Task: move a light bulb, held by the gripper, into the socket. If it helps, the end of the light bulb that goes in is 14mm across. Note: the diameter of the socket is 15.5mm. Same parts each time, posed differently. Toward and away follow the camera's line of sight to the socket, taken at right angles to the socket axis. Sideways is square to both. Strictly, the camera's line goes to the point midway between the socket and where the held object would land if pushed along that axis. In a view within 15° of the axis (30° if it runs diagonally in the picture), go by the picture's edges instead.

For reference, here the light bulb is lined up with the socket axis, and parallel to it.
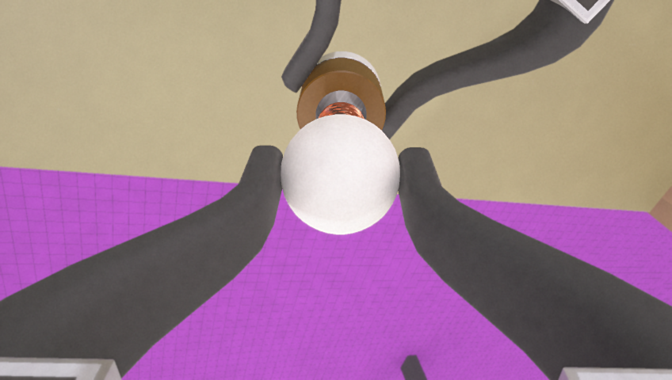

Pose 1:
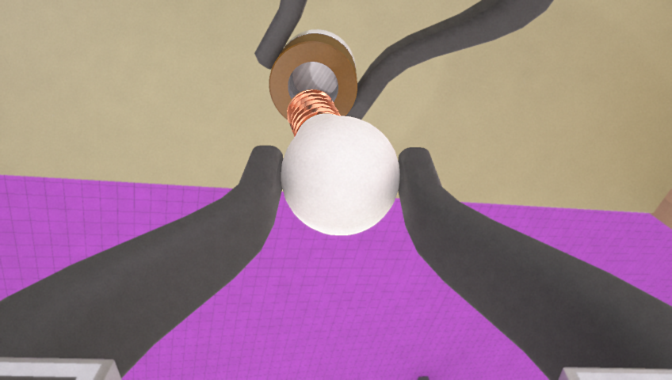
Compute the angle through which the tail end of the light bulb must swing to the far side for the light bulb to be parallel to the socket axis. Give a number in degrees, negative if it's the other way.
-8

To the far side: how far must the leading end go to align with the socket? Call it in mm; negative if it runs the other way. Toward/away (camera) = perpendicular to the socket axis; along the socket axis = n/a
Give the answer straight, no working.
-3

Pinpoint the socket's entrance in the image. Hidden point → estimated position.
(313, 87)

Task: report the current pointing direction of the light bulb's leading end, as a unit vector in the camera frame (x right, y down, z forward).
[-0.27, -0.63, 0.73]

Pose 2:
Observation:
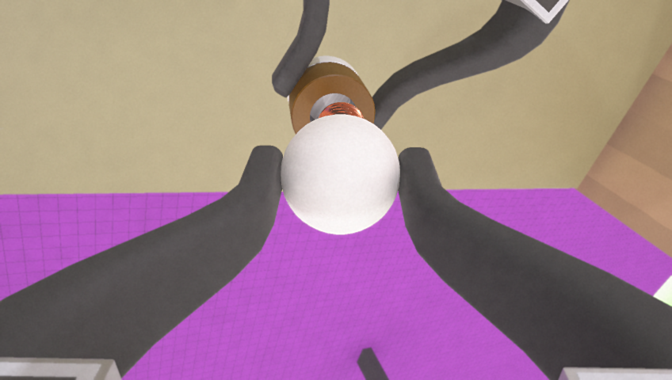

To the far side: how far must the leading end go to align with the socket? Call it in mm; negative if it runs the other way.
3

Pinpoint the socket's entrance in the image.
(333, 116)

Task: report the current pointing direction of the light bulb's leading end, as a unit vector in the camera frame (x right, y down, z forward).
[0.02, -0.51, 0.86]

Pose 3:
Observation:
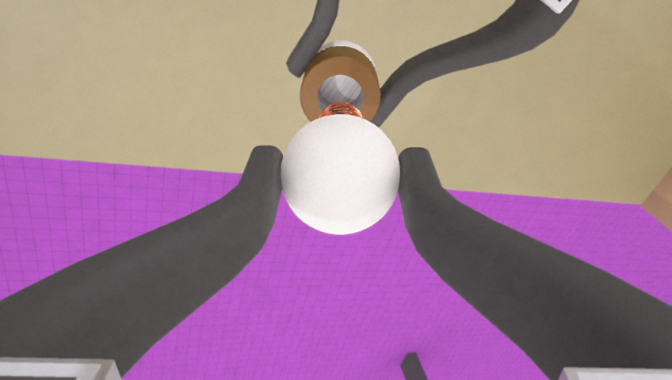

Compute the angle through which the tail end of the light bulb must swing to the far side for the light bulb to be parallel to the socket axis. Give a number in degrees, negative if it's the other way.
0

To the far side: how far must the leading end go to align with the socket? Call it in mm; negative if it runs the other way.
0

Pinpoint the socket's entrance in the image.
(340, 97)

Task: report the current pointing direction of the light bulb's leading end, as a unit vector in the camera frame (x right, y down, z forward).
[0.02, -0.51, 0.86]

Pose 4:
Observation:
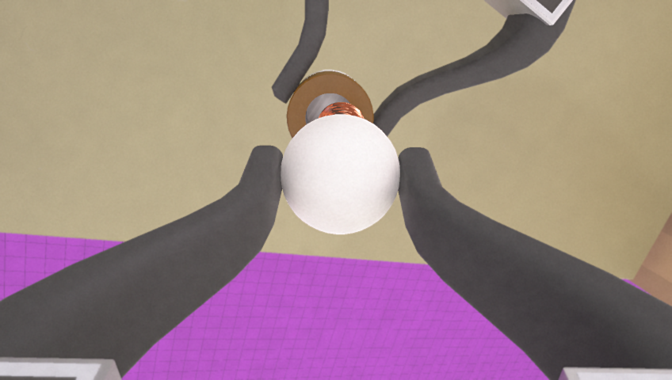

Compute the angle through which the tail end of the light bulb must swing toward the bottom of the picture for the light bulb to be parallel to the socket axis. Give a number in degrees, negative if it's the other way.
-13

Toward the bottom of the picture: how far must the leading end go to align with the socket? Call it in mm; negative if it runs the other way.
0

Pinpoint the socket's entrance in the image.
(330, 118)

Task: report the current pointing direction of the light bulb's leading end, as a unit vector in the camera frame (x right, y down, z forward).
[0.02, -0.51, 0.86]

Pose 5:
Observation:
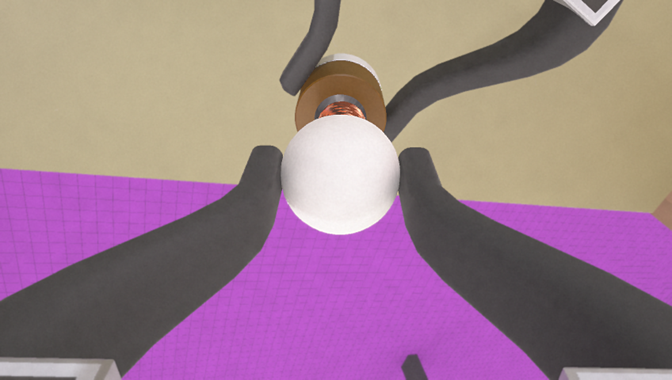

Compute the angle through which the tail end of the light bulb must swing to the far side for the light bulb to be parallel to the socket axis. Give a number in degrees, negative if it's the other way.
0

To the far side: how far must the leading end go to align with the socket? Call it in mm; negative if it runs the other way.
0

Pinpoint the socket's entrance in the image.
(340, 119)

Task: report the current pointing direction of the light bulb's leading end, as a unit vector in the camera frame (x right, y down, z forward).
[0.02, -0.52, 0.85]

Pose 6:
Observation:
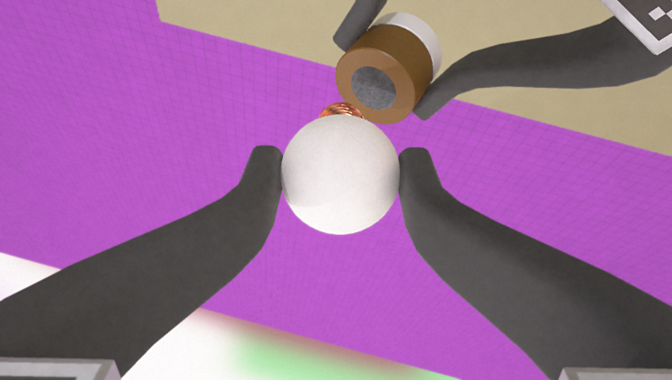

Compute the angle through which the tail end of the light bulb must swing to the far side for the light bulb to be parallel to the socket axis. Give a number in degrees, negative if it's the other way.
31

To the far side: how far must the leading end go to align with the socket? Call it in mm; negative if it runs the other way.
-3

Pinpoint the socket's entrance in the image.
(373, 88)

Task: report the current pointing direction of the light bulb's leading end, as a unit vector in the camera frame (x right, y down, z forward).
[0.02, -0.51, 0.86]

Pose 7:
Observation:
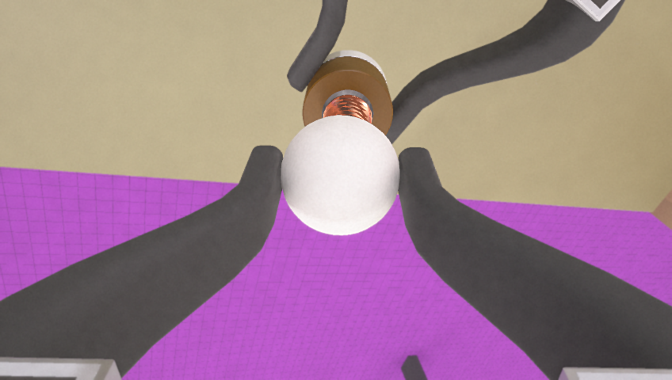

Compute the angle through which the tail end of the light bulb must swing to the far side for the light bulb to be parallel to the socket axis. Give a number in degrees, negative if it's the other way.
-5

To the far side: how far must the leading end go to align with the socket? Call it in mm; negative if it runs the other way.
2

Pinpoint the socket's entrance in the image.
(347, 115)

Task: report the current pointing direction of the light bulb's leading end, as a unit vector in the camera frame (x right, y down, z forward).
[0.08, -0.59, 0.81]
